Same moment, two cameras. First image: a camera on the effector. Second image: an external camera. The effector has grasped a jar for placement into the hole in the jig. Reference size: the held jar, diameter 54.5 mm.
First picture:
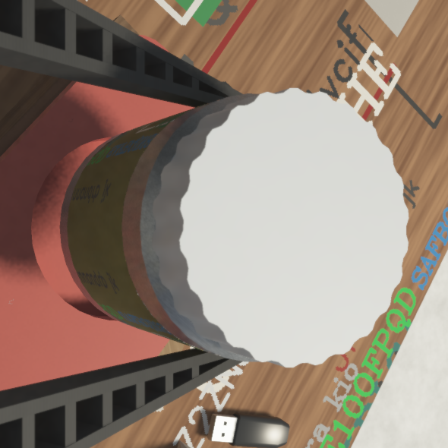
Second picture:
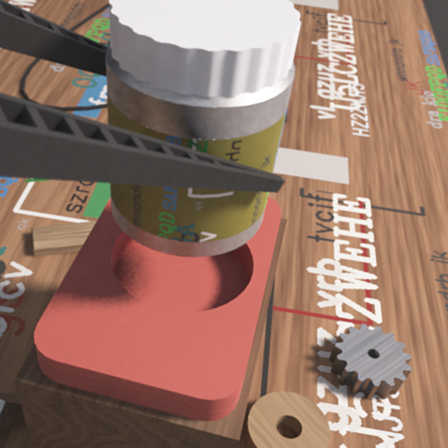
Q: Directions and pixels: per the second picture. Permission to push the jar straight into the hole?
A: Yes. It's lined up and straight, so slide it straight in.
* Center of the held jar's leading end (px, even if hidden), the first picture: [158, 227]
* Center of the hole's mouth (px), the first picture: [126, 228]
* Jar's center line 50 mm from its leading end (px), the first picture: [252, 227]
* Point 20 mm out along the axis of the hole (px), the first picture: [151, 228]
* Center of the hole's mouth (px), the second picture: [183, 258]
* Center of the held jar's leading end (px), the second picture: [187, 208]
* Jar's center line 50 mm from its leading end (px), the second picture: [199, 76]
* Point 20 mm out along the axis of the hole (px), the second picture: [186, 218]
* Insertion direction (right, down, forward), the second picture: [-0.08, 0.67, 0.74]
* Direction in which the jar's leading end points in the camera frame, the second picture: [-0.08, 0.67, 0.74]
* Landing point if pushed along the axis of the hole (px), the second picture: [182, 257]
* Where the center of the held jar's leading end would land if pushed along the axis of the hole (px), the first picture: [126, 227]
